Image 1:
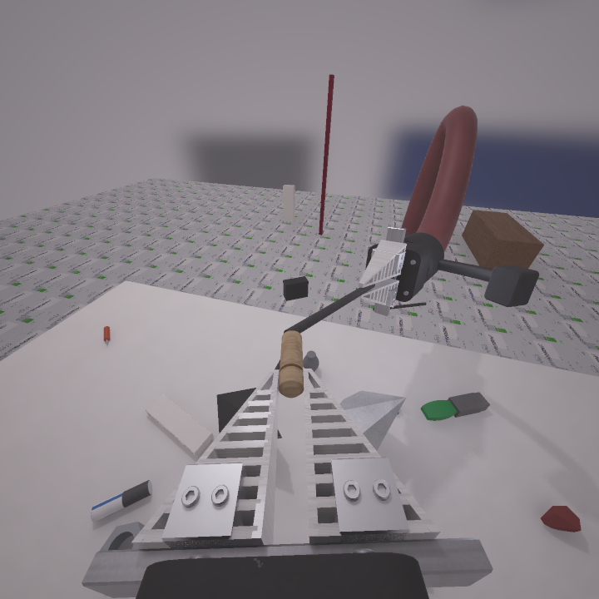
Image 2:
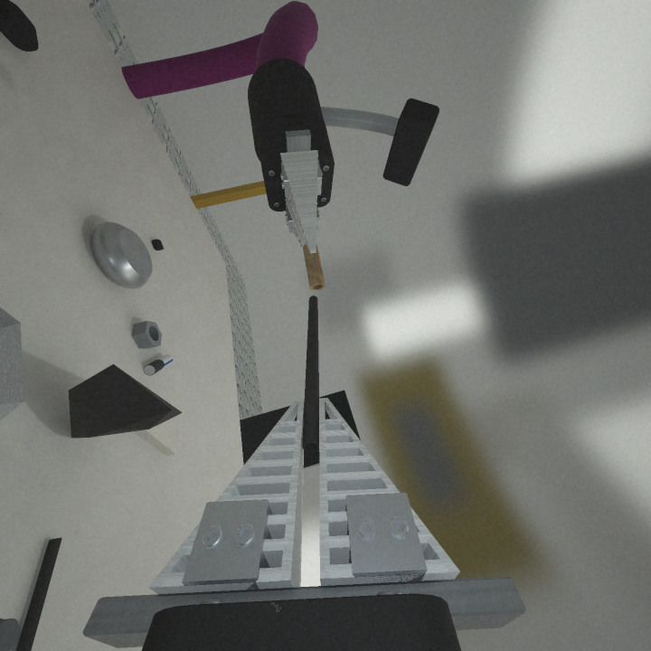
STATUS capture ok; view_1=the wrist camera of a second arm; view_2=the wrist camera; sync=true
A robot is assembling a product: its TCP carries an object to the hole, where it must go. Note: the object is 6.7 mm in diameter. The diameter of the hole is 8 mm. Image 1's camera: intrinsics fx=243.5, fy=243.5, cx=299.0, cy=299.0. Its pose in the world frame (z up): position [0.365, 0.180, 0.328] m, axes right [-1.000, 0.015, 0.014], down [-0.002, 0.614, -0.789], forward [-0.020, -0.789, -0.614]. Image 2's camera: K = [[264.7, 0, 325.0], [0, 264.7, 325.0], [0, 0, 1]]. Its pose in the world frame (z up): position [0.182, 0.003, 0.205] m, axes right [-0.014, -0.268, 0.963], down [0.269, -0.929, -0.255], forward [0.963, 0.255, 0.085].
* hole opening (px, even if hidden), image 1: (291, 338)
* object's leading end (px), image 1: (287, 335)
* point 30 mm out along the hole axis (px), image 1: (292, 308)
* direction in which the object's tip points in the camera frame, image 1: [-0.65, 0.30, -0.70]
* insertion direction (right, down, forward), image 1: [0.02, 0.54, -0.84]
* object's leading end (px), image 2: (313, 299)
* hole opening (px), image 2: (317, 287)
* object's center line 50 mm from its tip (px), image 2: (312, 338)
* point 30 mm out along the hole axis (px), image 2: (324, 324)
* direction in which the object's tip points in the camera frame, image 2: [-0.03, -0.55, 0.84]
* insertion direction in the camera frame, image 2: [-0.18, -0.95, 0.26]
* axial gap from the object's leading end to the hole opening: 8.3 mm
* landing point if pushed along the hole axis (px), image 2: (311, 289)
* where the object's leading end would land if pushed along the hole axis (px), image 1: (287, 344)

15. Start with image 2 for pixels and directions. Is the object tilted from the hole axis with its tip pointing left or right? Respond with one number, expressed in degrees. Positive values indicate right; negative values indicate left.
5

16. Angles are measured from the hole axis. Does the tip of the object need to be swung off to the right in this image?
No.

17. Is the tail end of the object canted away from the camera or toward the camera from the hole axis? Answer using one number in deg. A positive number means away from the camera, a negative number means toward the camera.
-42

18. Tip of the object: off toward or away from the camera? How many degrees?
Away, 42°

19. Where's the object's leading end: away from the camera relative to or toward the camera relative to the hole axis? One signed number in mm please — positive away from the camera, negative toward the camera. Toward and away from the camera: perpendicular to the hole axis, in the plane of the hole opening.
2.6

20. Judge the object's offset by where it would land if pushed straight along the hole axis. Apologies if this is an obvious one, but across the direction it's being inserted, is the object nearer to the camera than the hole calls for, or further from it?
further

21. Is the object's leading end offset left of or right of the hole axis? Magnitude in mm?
left, 4.8 mm

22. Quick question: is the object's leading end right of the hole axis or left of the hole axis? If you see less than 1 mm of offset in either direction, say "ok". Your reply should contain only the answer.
left

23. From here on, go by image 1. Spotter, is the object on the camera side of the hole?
No

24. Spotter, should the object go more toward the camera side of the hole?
Yes

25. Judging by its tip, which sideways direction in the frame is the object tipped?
Left

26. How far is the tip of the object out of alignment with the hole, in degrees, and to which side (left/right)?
41 degrees, left
